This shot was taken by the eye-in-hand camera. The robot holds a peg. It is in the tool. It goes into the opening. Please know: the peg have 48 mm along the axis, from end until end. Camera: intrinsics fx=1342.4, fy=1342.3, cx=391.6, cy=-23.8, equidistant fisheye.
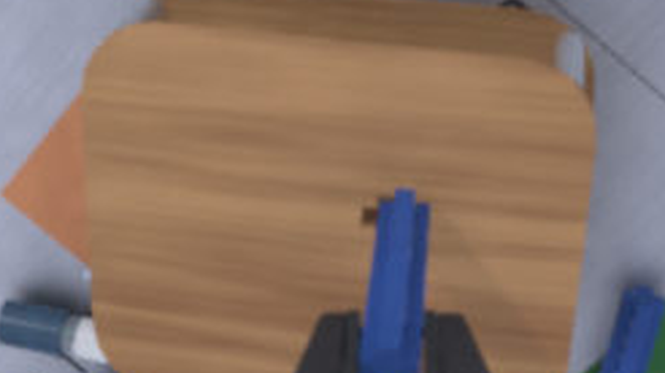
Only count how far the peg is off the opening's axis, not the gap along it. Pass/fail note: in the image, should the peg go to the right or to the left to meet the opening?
To the left
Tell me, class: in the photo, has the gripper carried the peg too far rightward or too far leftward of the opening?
It has carried it too far rightward.
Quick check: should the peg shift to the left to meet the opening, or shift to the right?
It should shift to the left.
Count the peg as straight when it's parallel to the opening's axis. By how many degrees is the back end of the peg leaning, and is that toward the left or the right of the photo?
4°, toward the right.
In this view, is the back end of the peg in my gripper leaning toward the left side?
No
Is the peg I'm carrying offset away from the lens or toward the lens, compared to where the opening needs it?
It's offset toward the lens.
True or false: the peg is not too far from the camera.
True
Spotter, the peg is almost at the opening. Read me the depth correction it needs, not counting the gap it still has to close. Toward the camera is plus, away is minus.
-4.9 mm
